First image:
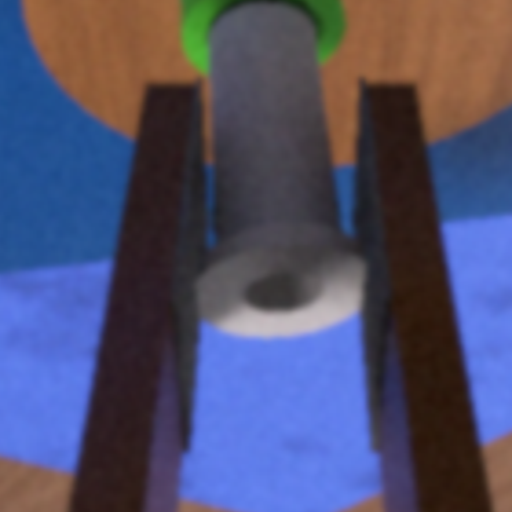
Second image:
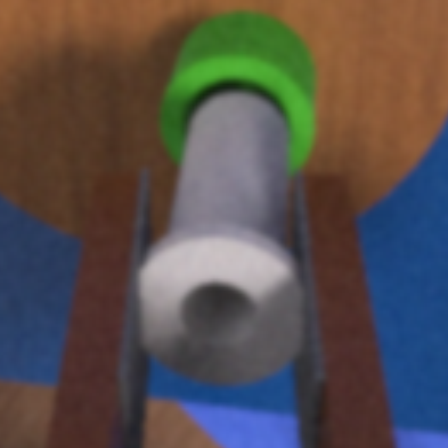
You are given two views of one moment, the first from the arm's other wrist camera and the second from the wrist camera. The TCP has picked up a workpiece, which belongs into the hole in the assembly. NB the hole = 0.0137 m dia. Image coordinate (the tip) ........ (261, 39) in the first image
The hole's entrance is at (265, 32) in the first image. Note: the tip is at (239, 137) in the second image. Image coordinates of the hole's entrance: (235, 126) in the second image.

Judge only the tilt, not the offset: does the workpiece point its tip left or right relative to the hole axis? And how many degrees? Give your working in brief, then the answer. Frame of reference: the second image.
Tip at (239, 137)
30 mm back along its center line: (219, 306)
If it were straight, that would be at (207, 305)
The difference has a component of 12.4 px right
At about 10.03 px/mm, that's 12.4 / 10.03 = 1.2 mm
Its tail end leans asin(1.2 / 30) = 2° that way, so its tip points left
Final answer: left, 2°
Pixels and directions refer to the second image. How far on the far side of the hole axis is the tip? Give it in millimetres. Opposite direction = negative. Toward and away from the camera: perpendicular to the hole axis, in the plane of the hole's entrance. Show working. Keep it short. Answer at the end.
The second image: tip at (239, 137), hole at (235, 126)
The first image: tip at (261, 39), hole at (265, 32)
Let g be the gap along the axis, d the offset away from the second image's camera, and s the offset to the right in the second image
s ≈ 0.7 mm
In the second image it looks 1.3 mm out along the axis: 0.54 g + 0.84 d = 1.3
In the first image it looks 0.7 mm out along the axis: 0.77 g - 0.62 d - 0.15 s = 0.7
Solving: g = 1.5 mm, d = 0.6 mm
Final answer: 0.6
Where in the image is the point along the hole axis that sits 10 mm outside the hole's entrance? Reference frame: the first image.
(274, 99)
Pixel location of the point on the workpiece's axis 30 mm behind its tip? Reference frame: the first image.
(282, 283)
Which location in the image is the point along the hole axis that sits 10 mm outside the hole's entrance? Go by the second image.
(227, 171)
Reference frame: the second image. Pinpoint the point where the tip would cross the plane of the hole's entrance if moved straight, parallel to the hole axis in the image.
(240, 131)
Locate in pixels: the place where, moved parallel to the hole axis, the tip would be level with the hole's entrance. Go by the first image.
(260, 29)
